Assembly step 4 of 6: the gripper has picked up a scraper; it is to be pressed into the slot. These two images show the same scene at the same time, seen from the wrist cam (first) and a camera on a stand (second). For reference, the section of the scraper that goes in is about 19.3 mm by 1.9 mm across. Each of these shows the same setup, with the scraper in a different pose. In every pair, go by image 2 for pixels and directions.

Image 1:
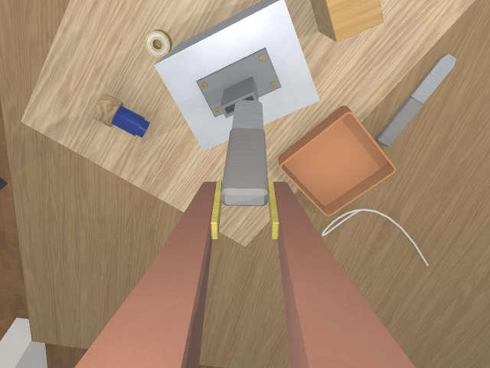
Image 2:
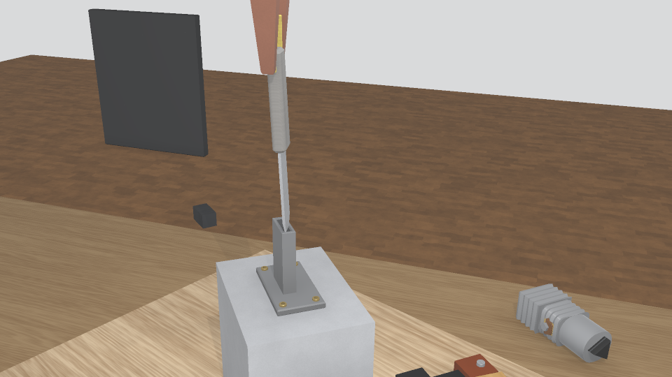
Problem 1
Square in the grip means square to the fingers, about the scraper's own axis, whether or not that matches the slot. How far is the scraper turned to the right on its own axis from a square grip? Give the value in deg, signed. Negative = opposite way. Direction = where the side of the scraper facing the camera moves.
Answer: 0.0
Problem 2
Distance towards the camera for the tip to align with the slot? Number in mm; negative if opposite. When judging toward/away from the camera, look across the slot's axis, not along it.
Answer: -8
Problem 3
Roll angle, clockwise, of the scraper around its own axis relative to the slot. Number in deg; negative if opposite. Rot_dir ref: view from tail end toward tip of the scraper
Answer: 24.8

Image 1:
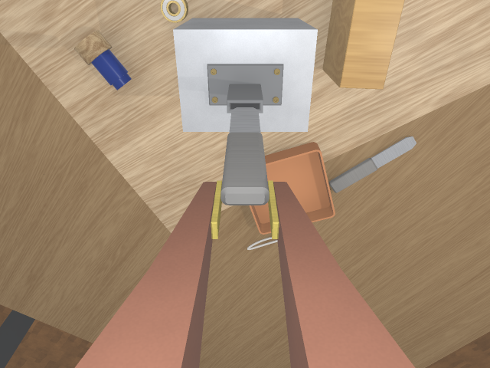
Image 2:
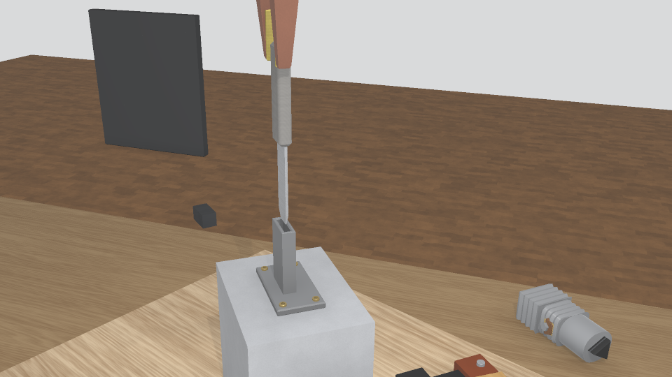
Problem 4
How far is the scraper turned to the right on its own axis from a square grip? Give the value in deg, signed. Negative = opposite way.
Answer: 0.0
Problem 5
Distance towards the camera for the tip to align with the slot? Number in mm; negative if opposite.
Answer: 0
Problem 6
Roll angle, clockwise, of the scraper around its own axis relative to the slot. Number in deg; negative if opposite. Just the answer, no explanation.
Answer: 0.0
